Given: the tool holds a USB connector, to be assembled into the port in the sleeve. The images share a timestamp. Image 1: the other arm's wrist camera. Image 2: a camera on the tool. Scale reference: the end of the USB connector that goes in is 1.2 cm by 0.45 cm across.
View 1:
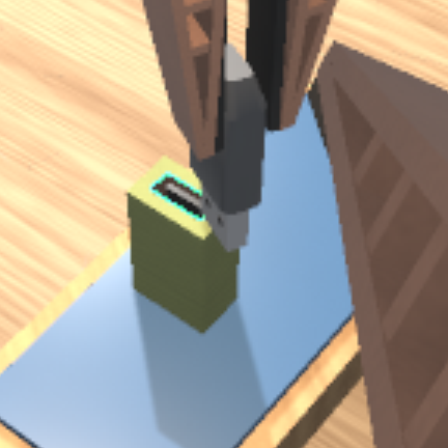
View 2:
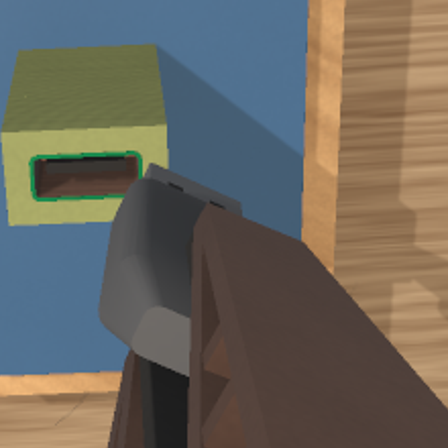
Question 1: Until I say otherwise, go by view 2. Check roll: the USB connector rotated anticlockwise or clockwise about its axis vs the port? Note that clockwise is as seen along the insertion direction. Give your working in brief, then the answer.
Across its tip, its midline runs from (142,177) to (233,218)
Matched to the port, that would run from (137,199) to (238,196)
So it's rolled about 27° clockwise
Answer: Clockwise
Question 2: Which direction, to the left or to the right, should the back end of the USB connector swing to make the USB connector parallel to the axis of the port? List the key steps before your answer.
Tip at (188,198)
30 mm back along its center line: (189,297)
If it were straight, that would be at (207,320)
The difference has a component of 17.0 px to the left
At about 10.35 px/mm, that's 17.0 / 10.35 = 1.6 mm
Its back end leans asin(1.6 / 30) = 3° that way, so its tip points to the right
Answer: Right
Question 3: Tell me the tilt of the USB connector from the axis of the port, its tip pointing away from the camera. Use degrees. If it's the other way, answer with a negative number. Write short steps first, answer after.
If it were straight, the USB connector would be seen about 24° from end-on
It's seen about 19° from end-on
Its back end leans 24 - 19 = 5° nearer to the camera, so its tip points further from the camera
Answer: 5
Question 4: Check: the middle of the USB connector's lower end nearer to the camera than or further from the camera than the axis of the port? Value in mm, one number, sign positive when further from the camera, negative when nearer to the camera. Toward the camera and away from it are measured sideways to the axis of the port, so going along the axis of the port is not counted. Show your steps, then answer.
View 2: tip at (188,198), port at (86,176)
View 1: tip at (223,228), port at (183,196)
Let g be the gap along the axis, d the offset away from view 2's camera, and s the offset to the right in view 2
s ≈ 12.0 mm
In view 2 it looks 2.2 mm out along the axis: 0.38 g + 0.92 d - 0.1 s = 2.2
In view 1 it looks -6.4 mm out along the axis: 0.63 g - 0.61 d - 0.47 s = -6.4
Solving: g = 1.7 mm, d = 3.0 mm
Answer: 3.0
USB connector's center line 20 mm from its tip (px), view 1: (226,153)
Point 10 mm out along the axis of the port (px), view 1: (183,163)
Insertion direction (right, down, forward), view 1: [0.04, 0.59, 0.81]
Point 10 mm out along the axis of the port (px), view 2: (85,210)
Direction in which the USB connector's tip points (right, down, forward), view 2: [0.06, -0.37, 0.93]
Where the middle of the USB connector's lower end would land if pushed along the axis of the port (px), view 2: (187,192)
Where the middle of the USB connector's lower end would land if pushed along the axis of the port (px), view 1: (223,234)
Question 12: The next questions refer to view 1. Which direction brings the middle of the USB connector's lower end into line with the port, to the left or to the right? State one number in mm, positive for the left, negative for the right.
7.9
